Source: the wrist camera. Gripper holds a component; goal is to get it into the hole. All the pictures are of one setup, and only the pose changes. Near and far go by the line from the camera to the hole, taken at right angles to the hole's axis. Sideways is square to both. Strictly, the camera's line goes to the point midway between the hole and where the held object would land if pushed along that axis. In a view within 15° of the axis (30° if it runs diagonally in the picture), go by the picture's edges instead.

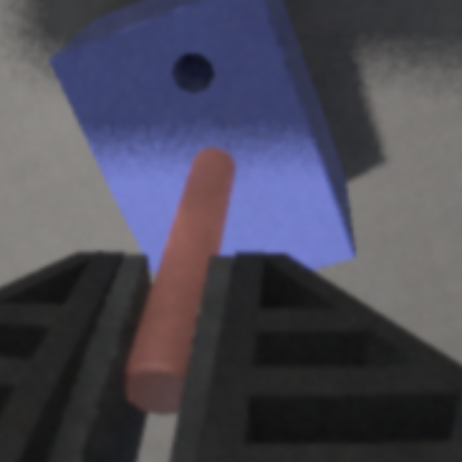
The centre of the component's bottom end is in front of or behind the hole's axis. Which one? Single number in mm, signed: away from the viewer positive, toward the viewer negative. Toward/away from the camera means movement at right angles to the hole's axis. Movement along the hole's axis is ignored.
+4.1
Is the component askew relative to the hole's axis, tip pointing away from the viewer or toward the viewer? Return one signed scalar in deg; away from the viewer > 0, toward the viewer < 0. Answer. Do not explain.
0
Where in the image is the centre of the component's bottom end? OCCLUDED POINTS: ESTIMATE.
(214, 166)
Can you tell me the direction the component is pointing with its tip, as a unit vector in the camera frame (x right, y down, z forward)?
[0.00, -0.48, 0.87]

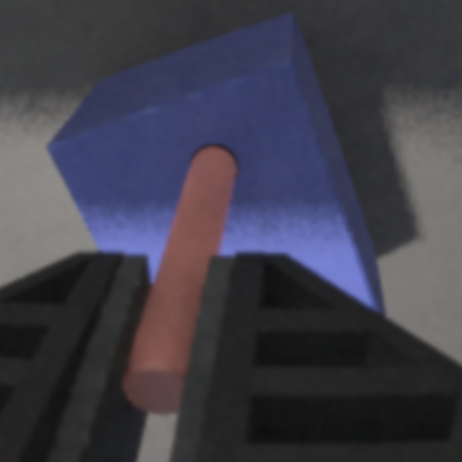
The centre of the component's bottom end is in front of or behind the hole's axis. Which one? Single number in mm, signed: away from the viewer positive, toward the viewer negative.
0.0
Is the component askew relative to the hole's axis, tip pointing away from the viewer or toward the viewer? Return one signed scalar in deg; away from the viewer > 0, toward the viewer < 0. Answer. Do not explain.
0
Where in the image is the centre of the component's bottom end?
(214, 166)
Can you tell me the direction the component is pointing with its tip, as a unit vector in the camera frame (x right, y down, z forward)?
[0.00, -0.48, 0.87]

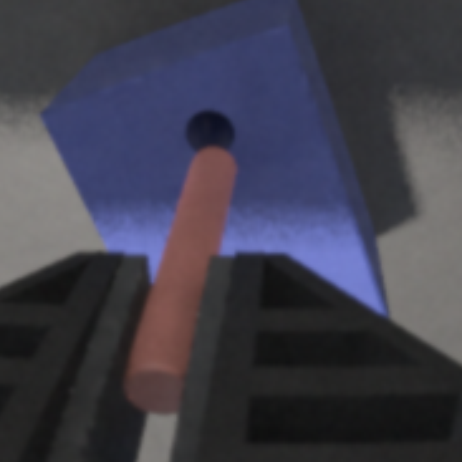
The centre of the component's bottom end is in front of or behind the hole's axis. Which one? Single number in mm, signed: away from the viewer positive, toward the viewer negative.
+3.7
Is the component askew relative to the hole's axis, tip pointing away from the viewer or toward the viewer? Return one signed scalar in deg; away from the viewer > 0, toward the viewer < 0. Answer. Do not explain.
0
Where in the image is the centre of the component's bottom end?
(214, 166)
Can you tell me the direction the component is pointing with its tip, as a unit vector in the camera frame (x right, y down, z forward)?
[0.00, -0.48, 0.87]
